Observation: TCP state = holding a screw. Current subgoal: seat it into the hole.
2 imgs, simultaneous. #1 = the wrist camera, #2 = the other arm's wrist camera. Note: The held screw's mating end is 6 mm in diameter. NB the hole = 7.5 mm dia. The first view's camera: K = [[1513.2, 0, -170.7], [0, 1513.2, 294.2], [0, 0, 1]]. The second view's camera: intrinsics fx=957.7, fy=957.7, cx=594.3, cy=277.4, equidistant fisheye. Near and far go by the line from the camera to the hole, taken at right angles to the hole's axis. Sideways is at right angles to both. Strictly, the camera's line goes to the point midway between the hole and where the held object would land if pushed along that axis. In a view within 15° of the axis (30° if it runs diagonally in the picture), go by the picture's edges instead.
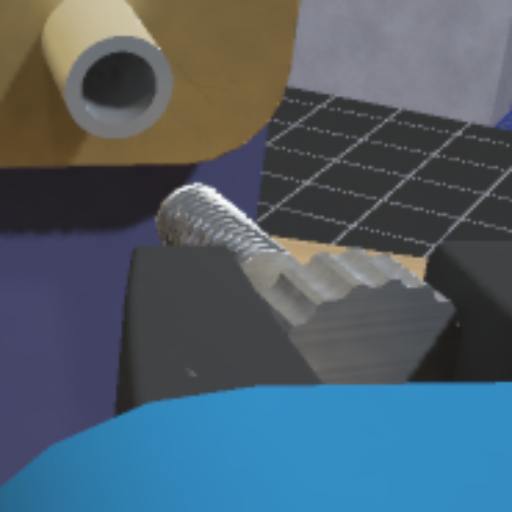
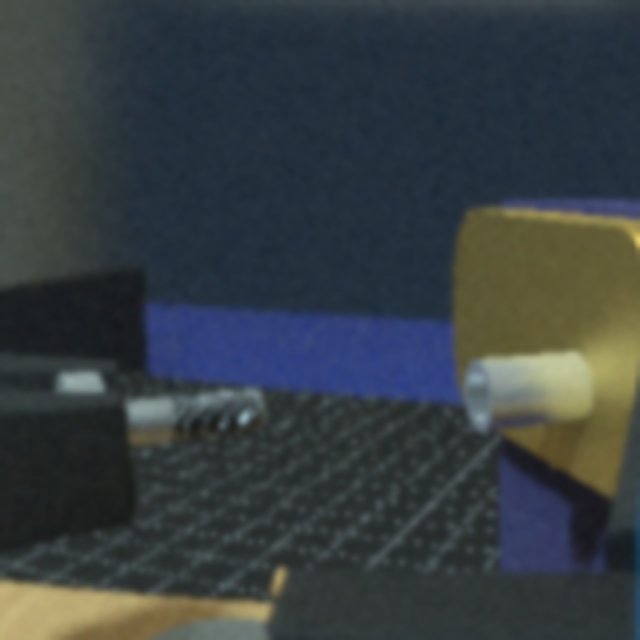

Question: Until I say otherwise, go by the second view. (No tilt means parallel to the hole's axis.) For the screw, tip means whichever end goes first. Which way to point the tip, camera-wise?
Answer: Toward the camera.
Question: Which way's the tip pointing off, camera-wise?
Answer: Away from the camera.
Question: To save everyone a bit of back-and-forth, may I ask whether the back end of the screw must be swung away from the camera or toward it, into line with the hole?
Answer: Away
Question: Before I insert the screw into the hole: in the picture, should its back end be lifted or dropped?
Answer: Lifted
